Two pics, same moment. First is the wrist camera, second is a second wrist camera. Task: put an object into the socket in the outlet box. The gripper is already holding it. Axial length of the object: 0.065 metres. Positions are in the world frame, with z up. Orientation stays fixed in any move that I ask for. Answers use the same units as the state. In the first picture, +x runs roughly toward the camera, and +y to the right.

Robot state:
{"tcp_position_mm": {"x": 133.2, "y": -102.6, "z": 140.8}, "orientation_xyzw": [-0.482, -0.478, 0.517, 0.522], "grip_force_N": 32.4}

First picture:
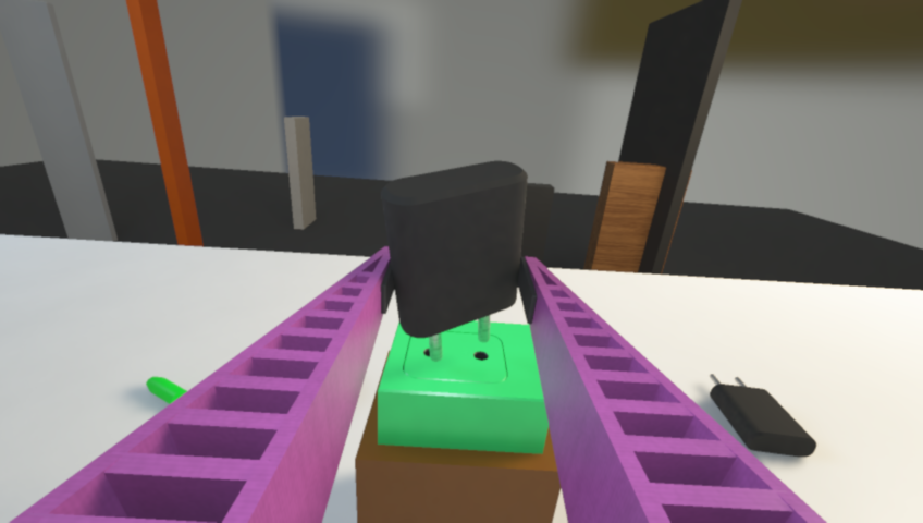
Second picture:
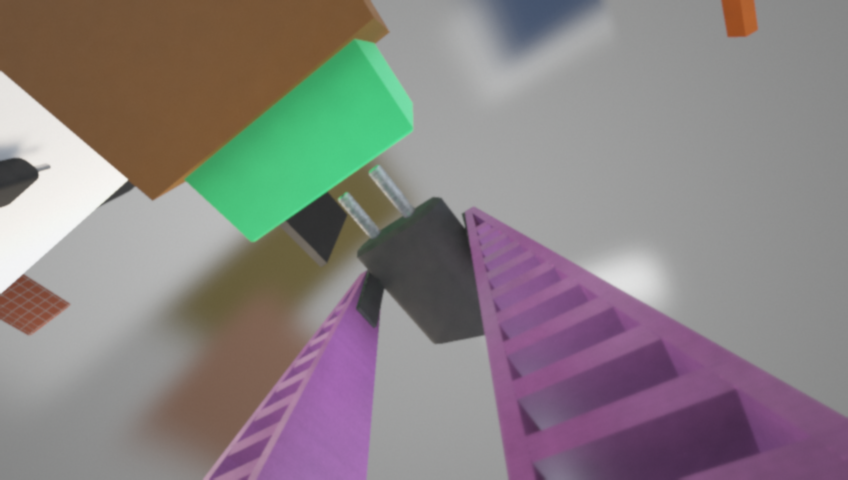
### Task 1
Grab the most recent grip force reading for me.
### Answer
32.4 N

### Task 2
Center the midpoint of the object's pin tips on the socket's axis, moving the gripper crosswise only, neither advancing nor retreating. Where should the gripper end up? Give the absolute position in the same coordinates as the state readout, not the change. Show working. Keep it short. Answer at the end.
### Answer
Now at {"x": 133.2, "y": -102.6, "z": 140.8}
Move by {"x": -4.5, "y": -1.3, "z": 0.0}
x: 133.2 - 4.5 = 128.7
y: -102.6 - 1.3 = -103.9
z: 140.8 + 0.0 = 140.8
So: {"x": 128.7, "y": -103.9, "z": 140.8}

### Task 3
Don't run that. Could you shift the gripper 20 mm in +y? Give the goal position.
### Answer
{"x": 133.2, "y": -82.6, "z": 140.8}
